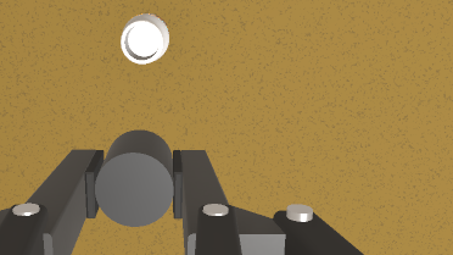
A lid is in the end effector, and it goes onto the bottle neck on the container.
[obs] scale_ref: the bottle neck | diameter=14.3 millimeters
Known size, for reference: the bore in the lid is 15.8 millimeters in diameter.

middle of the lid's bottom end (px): [139, 161]
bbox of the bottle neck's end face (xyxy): [120, 20, 163, 64]
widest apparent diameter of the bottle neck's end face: 44 px
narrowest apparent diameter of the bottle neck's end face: 42 px
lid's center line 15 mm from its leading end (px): [136, 178]
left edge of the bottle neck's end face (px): [120, 42]
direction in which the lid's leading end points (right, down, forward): [-0.01, -0.27, 0.96]
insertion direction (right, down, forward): [-0.01, -0.27, 0.96]

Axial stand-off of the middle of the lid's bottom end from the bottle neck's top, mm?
Hard to tell from nearly end-on: roughly 20 to 38 mm. A look from the side would help.
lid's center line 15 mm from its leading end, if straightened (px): [136, 178]
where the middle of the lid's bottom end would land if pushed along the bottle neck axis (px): [145, 135]

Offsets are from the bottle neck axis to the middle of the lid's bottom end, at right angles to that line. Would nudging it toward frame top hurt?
No
